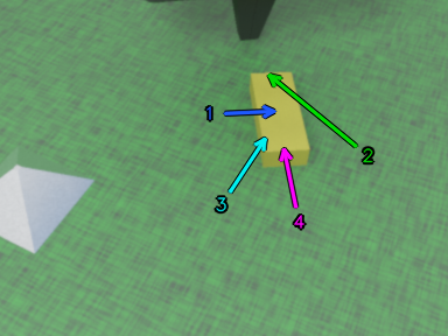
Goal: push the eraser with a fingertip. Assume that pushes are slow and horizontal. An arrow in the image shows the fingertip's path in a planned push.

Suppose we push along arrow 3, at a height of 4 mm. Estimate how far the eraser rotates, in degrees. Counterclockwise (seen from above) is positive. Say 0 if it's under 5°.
14
